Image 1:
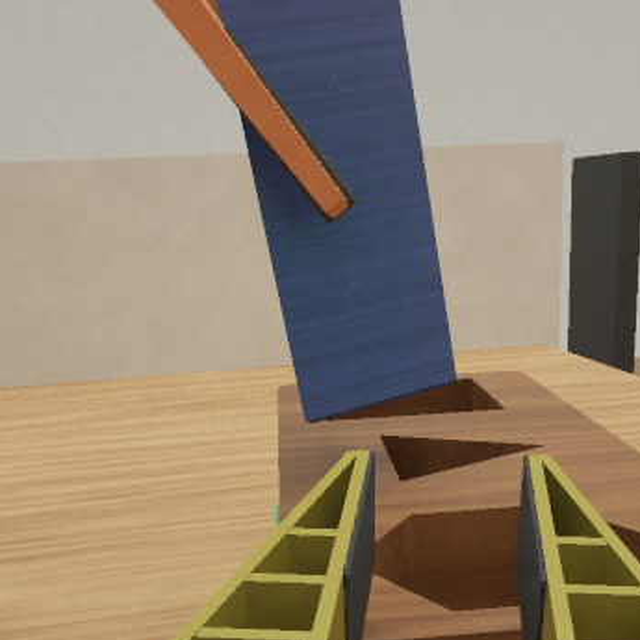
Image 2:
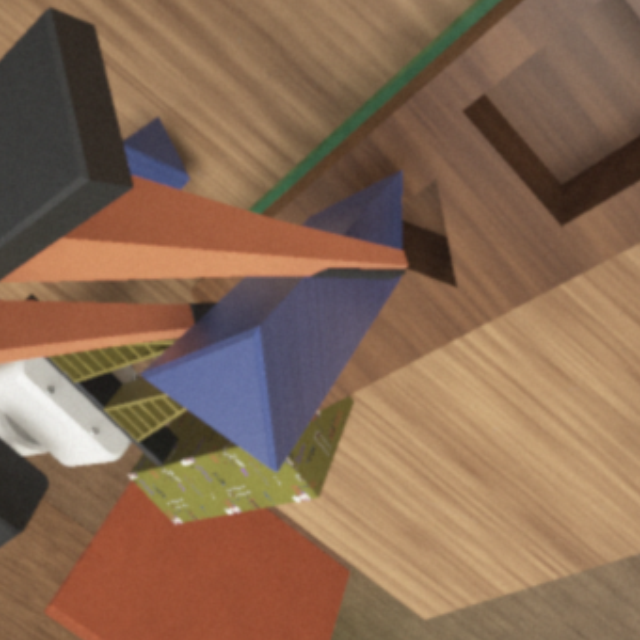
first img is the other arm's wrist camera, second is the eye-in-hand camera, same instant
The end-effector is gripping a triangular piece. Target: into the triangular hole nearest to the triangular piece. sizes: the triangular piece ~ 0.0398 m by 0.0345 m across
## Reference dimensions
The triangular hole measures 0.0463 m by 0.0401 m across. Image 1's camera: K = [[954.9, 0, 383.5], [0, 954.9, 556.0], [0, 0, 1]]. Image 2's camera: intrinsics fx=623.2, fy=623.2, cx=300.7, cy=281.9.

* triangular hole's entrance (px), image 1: (442, 452)
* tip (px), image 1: (364, 398)
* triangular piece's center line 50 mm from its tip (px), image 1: (323, 182)
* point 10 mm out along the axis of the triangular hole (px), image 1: (441, 413)
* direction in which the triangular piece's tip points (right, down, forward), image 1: [0.18, 0.92, 0.36]
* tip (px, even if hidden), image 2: (371, 220)
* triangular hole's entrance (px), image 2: (411, 239)
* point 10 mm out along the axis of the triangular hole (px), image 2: (406, 253)
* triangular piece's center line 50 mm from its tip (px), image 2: (316, 285)
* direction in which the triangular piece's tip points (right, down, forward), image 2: [0.41, -0.45, 0.79]
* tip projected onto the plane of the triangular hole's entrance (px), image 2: (380, 202)
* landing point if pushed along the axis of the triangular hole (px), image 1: (367, 456)
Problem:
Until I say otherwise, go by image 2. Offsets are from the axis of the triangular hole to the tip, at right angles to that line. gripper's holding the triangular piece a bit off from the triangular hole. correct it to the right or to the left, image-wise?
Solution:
to the right
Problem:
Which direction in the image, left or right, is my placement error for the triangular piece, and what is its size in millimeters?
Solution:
Left, 16.1 mm
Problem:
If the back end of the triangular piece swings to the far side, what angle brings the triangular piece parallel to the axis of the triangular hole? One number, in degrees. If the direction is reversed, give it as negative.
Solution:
4
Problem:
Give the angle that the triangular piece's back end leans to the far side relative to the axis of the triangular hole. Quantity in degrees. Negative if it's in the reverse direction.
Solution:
-4
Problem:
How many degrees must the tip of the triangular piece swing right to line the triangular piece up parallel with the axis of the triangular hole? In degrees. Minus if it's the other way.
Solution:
-7
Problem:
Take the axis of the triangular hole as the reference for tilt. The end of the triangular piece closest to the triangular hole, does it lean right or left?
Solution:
It leans right.
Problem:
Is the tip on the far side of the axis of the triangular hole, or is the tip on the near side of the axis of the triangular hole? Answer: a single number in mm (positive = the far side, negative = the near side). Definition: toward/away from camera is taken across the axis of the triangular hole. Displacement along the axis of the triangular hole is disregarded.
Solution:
-9.6
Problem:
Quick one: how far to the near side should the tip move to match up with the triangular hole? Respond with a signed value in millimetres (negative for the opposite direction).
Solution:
-9.6
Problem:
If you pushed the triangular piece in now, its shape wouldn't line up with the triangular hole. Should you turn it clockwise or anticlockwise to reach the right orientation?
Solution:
Turn it anticlockwise.
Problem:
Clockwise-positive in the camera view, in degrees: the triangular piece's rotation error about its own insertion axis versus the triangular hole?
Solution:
10°
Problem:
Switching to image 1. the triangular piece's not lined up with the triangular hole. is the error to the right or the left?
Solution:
to the left
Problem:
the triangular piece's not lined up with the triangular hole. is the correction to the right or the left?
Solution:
to the right
